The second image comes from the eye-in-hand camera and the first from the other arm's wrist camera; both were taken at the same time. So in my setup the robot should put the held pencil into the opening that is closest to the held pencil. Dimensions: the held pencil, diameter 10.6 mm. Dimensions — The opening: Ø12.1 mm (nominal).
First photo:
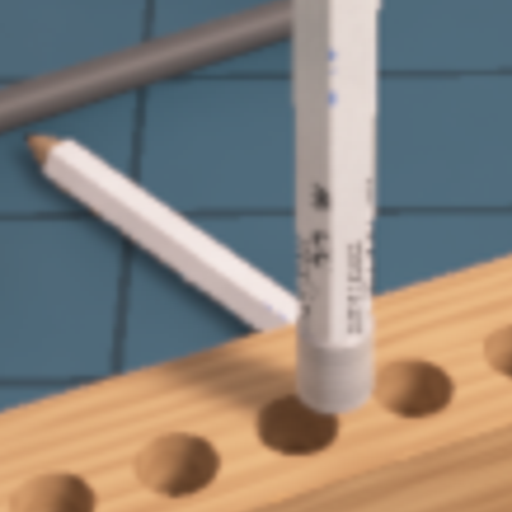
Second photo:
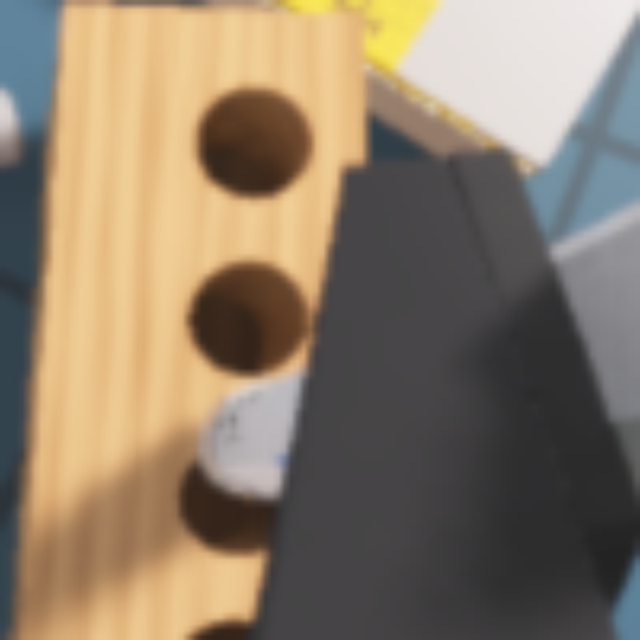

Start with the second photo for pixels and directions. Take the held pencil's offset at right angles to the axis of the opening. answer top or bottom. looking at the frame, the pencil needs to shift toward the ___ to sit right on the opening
bottom
